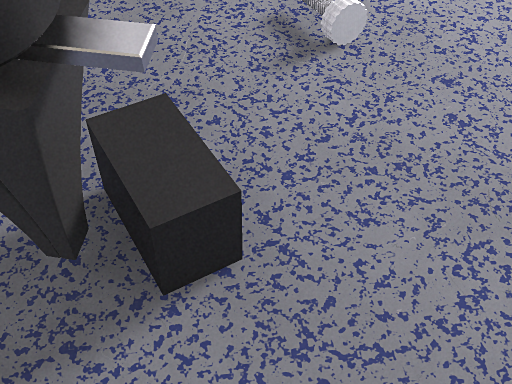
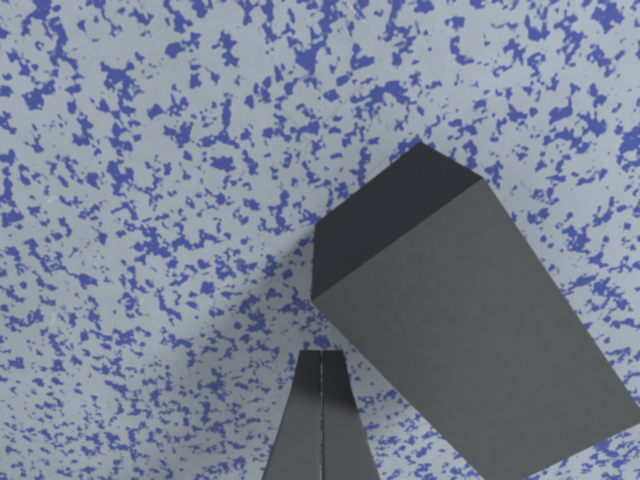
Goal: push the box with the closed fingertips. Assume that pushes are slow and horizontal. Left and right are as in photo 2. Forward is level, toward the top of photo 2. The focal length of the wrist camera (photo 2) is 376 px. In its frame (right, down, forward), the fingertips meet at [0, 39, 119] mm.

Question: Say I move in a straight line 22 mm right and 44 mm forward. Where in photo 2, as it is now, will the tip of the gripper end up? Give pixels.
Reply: [402, 234]

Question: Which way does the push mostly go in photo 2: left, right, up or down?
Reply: up

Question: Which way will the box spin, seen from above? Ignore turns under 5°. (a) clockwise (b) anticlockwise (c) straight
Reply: a
